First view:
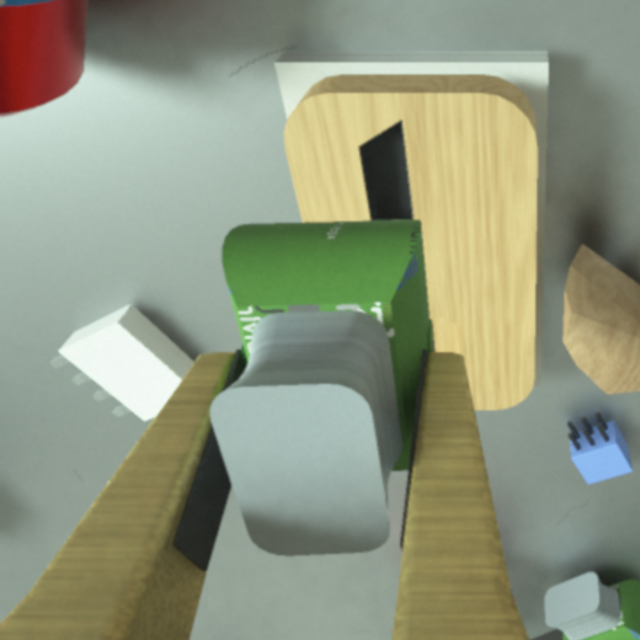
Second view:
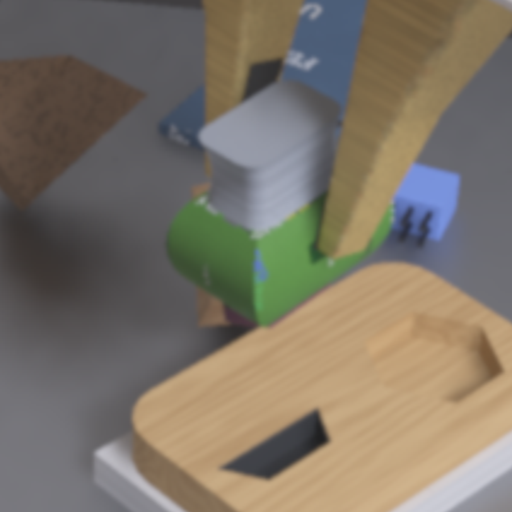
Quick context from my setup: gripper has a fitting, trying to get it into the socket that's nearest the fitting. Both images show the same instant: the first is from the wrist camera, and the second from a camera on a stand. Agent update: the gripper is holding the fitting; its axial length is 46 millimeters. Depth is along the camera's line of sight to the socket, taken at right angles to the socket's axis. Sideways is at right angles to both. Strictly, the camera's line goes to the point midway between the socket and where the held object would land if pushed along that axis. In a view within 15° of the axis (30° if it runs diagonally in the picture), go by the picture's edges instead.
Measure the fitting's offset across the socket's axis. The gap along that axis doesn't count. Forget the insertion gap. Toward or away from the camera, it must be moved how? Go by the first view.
Away from the camera
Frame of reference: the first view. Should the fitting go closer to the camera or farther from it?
Farther
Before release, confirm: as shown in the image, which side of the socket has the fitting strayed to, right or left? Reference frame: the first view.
Right
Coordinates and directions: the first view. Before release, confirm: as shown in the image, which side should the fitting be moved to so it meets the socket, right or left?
Left
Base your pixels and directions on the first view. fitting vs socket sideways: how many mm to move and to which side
2.2 mm, left
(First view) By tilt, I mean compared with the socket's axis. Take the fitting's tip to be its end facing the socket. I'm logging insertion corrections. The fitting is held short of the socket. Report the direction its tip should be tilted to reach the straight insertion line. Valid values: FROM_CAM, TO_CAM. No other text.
TO_CAM
